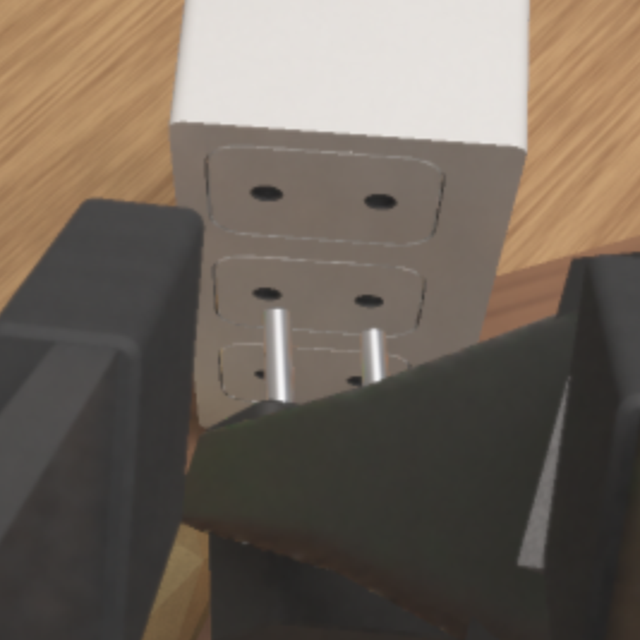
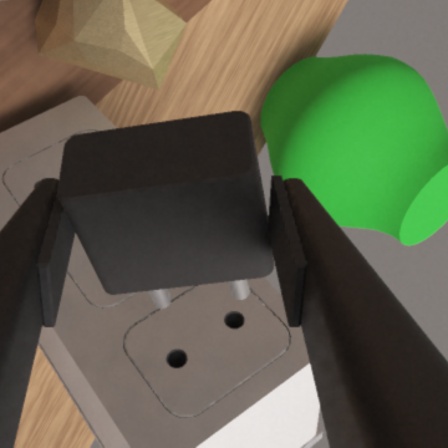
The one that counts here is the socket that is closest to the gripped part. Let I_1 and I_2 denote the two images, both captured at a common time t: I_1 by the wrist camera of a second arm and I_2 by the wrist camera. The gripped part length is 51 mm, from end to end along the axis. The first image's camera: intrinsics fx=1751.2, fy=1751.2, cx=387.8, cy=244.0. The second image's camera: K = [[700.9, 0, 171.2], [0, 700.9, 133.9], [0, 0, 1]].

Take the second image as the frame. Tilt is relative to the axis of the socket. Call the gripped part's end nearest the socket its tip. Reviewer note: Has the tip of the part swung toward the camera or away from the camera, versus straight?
The tip has swung 2° away from the camera.
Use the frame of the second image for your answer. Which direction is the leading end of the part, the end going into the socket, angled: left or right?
right
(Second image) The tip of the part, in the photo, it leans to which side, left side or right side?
right
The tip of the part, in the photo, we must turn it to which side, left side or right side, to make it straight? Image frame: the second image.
left
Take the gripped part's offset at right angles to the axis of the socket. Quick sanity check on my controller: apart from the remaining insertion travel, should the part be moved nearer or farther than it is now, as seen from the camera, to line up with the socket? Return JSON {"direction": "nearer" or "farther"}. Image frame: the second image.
{"direction": "farther"}
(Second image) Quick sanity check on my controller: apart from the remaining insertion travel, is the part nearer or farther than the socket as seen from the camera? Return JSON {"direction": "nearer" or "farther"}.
{"direction": "nearer"}
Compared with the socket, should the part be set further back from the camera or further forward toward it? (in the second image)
Further back
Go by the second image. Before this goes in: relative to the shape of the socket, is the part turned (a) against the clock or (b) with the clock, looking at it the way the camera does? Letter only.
b
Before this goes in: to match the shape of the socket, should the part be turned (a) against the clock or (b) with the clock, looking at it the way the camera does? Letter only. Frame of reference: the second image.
a
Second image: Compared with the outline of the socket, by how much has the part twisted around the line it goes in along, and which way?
Clockwise, 35°.
